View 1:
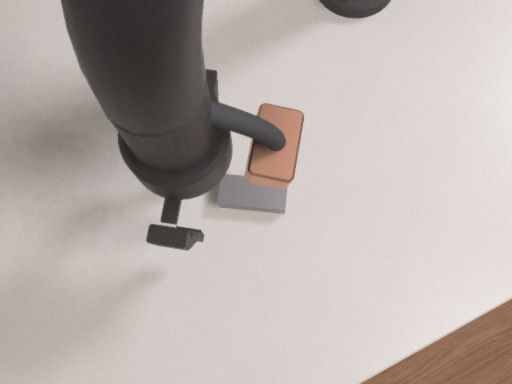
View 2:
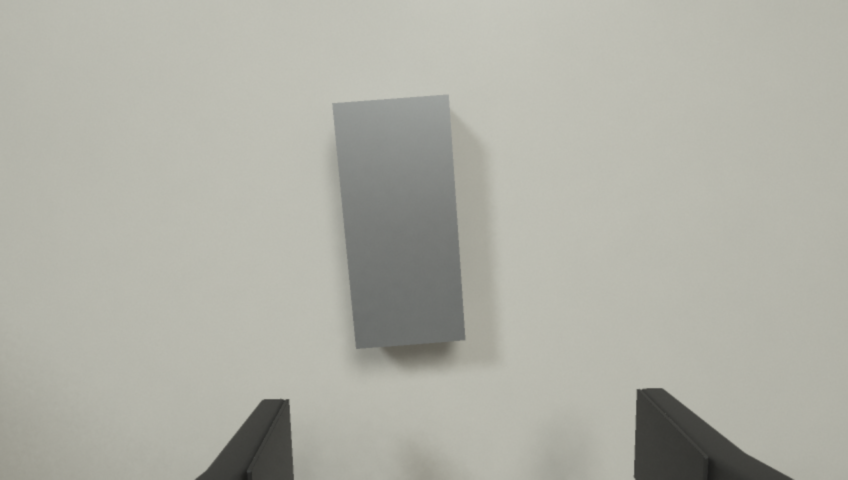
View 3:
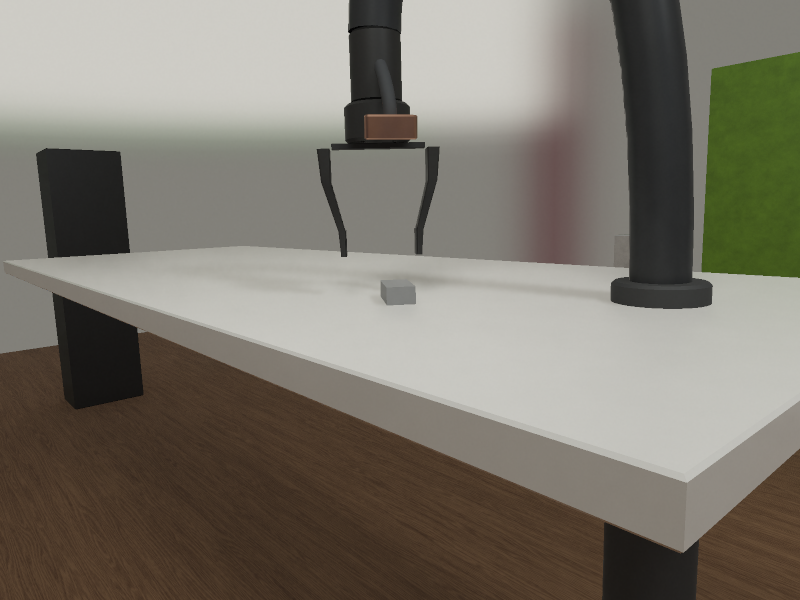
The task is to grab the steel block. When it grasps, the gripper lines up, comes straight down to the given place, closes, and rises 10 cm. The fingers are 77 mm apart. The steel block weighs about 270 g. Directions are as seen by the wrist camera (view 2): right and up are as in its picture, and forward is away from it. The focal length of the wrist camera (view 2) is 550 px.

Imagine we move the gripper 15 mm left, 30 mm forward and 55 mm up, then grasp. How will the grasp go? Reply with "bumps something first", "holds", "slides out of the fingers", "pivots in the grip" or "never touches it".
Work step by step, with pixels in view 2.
Open fingertips: (265, 206) and (541, 200)
Their height above the table: 8 mm
Way in: clear.
The fingers overlap it by 10 mm from their tips.
Width at the pads: 29 mm
Once gripped, the pads press on it head-on.
Weight: about 270 g
Center of mass: (401, 221), 5 mm horizontally from the middle of where it's gripped
The pads can hold that.
Answer: holds
